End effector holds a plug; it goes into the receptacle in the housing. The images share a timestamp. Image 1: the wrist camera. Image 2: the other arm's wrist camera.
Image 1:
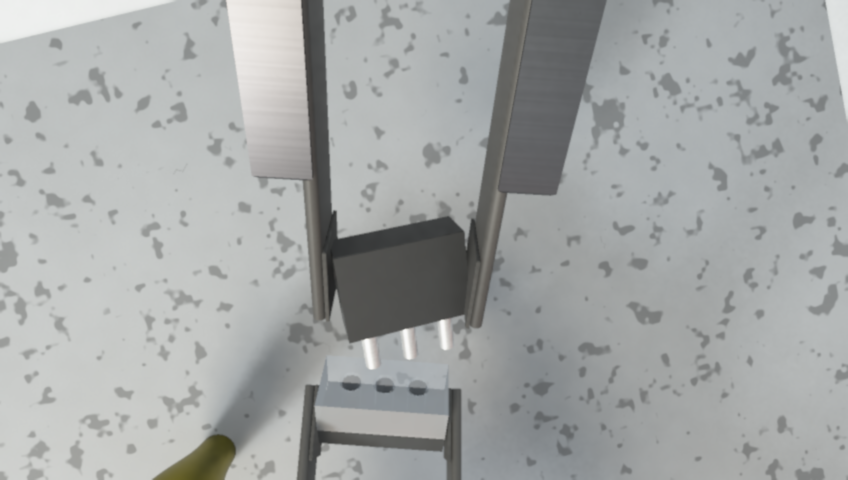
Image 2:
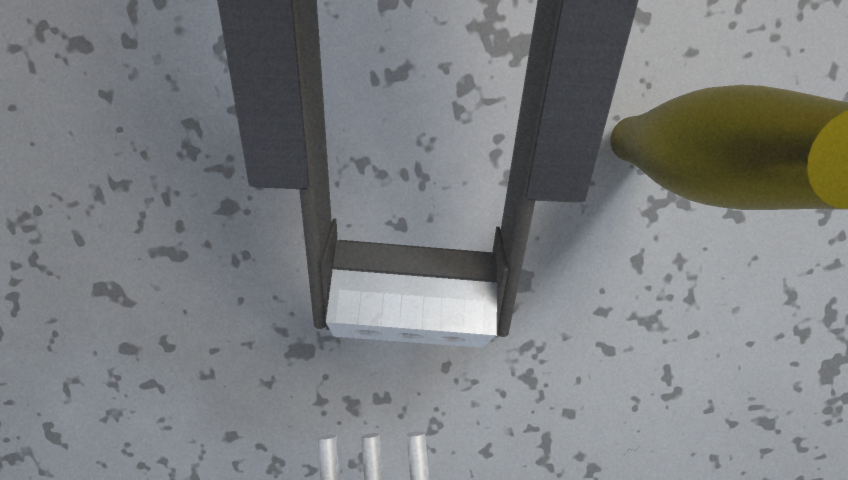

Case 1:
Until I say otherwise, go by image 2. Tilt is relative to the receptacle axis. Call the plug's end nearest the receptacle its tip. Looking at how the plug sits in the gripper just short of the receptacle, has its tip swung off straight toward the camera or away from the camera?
Its tip has swung 13° toward the camera.
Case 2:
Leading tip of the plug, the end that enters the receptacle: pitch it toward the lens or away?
Away
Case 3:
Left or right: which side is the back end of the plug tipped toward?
Right
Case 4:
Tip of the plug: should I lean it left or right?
Right.
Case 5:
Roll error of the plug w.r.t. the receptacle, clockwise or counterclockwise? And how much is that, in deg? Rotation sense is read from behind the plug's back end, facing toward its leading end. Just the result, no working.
counterclockwise, 19°
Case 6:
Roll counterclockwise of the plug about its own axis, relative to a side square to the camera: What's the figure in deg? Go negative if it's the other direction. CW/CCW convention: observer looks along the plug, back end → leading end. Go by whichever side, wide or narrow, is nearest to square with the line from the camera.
22
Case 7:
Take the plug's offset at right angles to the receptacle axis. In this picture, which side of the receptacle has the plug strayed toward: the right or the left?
It has strayed toward the left.
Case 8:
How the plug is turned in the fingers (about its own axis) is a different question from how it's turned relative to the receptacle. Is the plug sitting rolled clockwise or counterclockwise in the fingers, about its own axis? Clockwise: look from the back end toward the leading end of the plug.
counterclockwise
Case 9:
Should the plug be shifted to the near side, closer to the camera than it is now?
No
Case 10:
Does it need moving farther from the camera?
Yes.
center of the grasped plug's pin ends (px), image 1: (411, 354)
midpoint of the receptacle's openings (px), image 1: (384, 384)
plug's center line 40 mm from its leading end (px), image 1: (395, 239)
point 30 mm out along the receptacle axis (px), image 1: (386, 326)
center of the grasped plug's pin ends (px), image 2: (370, 435)
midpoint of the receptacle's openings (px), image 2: (409, 335)
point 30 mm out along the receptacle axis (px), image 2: (401, 447)
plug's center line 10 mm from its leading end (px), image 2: (373, 476)
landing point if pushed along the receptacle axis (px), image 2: (380, 328)
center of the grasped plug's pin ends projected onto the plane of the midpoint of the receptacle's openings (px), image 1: (406, 406)
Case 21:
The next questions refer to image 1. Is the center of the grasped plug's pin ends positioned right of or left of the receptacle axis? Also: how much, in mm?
right, 8.2 mm
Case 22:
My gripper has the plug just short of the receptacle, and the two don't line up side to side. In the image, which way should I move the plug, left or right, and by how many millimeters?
Left, 8.2 mm
